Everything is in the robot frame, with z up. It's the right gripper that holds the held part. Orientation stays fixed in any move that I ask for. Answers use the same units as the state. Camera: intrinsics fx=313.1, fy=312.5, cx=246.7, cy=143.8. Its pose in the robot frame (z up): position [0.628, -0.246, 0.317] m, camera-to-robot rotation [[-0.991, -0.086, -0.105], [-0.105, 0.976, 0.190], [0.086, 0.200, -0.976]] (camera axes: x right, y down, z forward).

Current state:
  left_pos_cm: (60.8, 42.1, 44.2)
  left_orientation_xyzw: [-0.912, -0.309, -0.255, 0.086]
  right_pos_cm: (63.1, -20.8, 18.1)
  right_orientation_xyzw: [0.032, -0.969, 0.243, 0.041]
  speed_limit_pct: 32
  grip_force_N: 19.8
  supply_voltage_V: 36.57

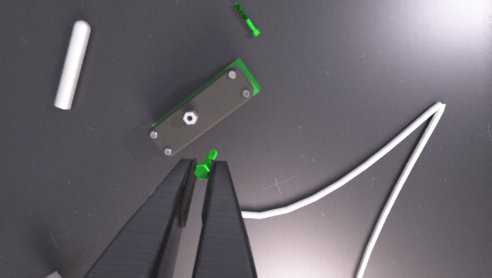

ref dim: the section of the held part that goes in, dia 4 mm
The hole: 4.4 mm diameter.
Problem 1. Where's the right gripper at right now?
(63.1, -20.8, 18.1)
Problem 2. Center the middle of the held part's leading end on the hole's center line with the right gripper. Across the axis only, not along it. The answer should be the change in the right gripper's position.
(2.9, 0.2, -0.3)
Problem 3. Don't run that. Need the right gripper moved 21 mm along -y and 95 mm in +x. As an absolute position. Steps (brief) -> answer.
Now at (63.1, -20.8, 18.1)
Move by (9.5, -2.1, 0.0)
x: 63.1 + 9.5 = 72.6
y: -20.8 - 2.1 = -22.9
z: 18.1 + 0.0 = 18.1
Answer: (72.6, -22.9, 18.1)
